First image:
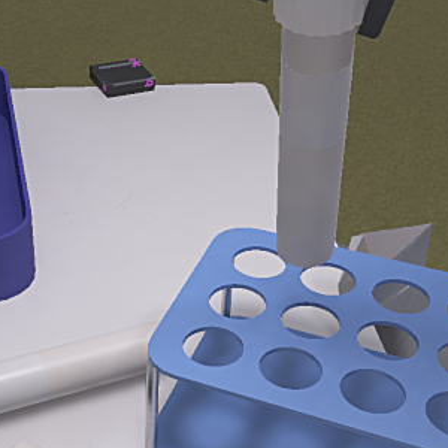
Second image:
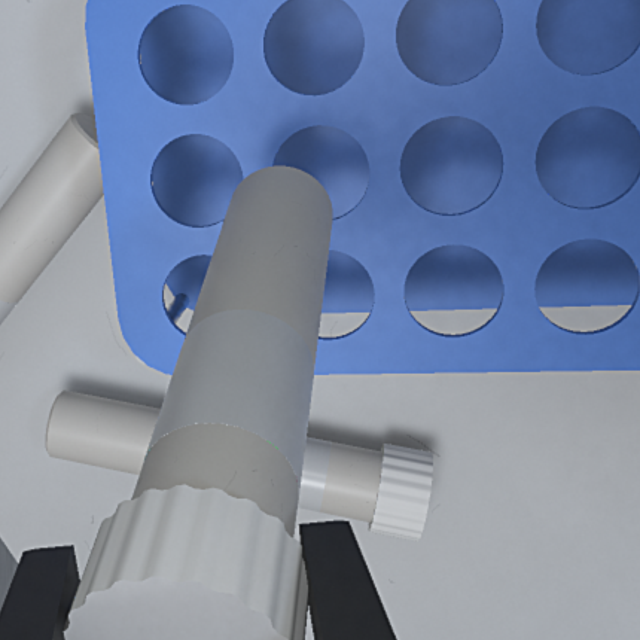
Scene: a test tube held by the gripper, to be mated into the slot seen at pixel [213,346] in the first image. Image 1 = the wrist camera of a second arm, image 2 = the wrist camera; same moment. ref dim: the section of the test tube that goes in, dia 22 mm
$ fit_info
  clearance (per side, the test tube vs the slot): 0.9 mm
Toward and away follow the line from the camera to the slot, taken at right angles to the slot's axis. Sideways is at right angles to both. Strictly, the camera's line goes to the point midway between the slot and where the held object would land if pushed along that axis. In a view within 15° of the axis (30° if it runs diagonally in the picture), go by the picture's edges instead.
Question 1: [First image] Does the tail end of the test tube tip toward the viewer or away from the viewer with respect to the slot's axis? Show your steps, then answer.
Tip at (304, 248)
50 mm back along its center line: (311, 148)
If it were straight, that would be at (321, 130)
The difference has a component of 15.1 px toward the viewer
At about 1.33 px/mm, that's 15.1 / 1.33 = 11.4 mm
Its tail end leans asin(11.4 / 50) = 13° that way, so its tip points away from the viewer
Answer: toward
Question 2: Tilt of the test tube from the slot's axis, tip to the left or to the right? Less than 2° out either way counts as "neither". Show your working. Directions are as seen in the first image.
Tip at (304, 248)
50 mm back along its center line: (311, 148)
If it were straight, that would be at (321, 130)
The difference has a component of 9.1 px to the left
At about 2.94 px/mm, that's 9.1 / 2.94 = 3.1 mm
Its tail end leans asin(3.1 / 50) = 4° that way, so its tip points to the right
Answer: right
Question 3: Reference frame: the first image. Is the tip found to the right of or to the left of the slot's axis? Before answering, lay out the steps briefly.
Tip at (304, 248), slot at (213, 346)
Gap along the axis ≈ 34.9 mm
Pushed straight in, it lands at (294, 318)
Its miss has a component of 78.3 px to the right
Scale that way ≈ 2.55 px/mm
Offset = 78.3 / 2.55 = 30.7 mm
Answer: right
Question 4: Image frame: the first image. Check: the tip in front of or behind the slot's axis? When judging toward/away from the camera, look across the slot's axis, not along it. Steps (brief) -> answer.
The first image: tip at (304, 248), slot at (213, 346)
The second image: tip at (281, 212), slot at (206, 299)
Let g be the gap along the axis, d the offset away from the first image's camera, and s the offset to the right in the first image
s ≈ 30.8 mm
In the first image it looks 40.0 mm out along the axis: 0.76 g + 0.65 d - 0.04 s = 40.0
In the second image it looks -24.1 mm out along the axis: 0.34 g - 0.63 d - 0.7 s = -24.1
Solving: g = 34.8 mm, d = 22.8 mm
Answer: behind
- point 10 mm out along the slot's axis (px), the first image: (214, 326)
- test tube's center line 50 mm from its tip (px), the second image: (252, 338)
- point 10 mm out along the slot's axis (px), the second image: (199, 310)
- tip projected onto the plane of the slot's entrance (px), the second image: (296, 182)
